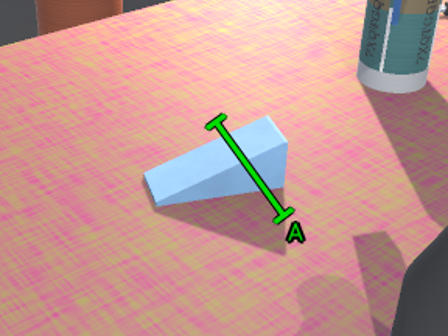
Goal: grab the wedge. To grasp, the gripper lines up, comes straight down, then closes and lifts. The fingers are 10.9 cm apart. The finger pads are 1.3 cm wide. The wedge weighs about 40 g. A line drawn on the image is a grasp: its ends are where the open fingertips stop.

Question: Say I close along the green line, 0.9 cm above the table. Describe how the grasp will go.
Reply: It's held firmly, and lifts cleanly.
